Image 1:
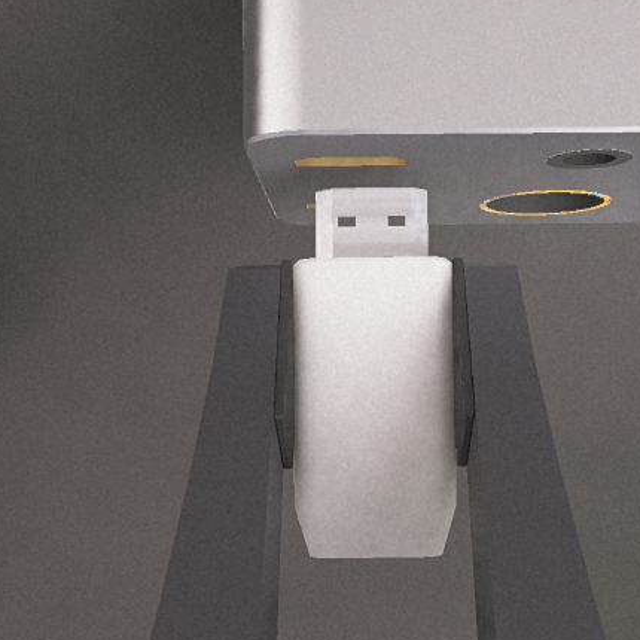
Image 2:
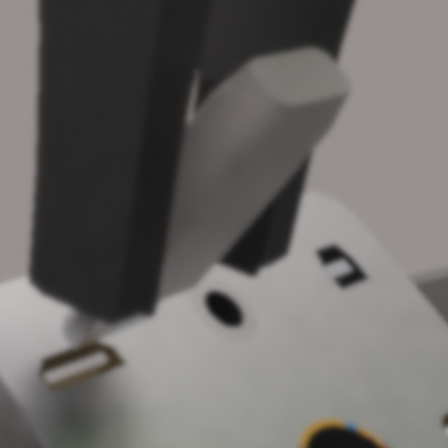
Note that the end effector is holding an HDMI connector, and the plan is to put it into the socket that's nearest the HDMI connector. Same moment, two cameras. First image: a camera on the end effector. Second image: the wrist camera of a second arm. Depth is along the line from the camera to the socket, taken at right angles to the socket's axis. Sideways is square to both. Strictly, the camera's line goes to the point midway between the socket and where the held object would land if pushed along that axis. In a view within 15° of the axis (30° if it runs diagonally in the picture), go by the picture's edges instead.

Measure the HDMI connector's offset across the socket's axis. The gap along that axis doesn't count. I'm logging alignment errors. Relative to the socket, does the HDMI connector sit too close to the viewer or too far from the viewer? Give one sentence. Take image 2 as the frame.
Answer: It sits too far from the viewer.
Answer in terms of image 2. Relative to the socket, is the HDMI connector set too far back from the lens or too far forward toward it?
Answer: Too far back from the lens, 3.2 mm.
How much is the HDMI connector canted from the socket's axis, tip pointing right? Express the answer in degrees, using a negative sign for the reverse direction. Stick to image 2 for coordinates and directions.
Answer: 0
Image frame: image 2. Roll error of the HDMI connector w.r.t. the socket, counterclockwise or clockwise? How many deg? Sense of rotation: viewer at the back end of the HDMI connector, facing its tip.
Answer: counterclockwise, 1 degree
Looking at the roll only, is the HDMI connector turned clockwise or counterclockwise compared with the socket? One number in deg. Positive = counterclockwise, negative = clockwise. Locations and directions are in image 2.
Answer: 1
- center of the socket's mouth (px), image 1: (351, 161)
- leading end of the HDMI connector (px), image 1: (371, 190)
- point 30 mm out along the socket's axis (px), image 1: (353, 394)
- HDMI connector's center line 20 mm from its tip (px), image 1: (373, 349)
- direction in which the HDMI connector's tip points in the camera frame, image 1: [-0.01, -1.00, 0.07]
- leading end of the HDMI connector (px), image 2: (99, 322)
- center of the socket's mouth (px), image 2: (79, 363)
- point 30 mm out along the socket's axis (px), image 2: (208, 208)
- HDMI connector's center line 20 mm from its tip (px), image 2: (183, 220)
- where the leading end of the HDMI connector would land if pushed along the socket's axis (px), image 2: (81, 343)
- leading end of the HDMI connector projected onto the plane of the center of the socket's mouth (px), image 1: (370, 156)
